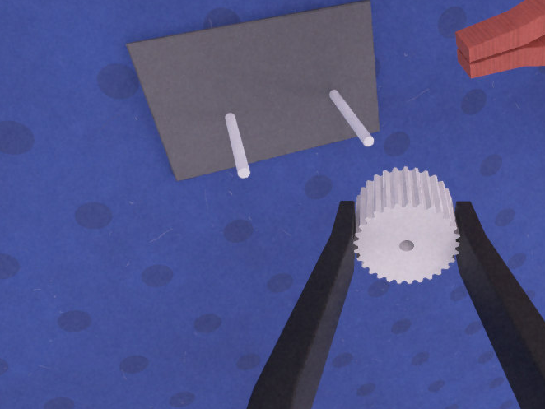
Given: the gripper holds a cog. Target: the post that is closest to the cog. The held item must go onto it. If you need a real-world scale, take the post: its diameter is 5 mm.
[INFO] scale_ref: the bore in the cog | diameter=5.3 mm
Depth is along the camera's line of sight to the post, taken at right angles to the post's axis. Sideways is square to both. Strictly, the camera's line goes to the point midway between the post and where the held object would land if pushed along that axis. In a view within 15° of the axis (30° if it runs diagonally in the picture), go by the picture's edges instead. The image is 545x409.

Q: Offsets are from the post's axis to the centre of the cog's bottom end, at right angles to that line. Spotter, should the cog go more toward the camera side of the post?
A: Yes
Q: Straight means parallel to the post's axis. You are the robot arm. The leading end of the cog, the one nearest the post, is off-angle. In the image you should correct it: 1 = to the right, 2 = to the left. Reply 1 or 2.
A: 2
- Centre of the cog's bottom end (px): (403, 207)
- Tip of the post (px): (369, 142)
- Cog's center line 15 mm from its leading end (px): (405, 231)
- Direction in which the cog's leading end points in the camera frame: [0.03, -0.54, 0.84]
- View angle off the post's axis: 35 degrees
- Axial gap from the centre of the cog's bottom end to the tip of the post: 35 mm
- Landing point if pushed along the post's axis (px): (373, 163)
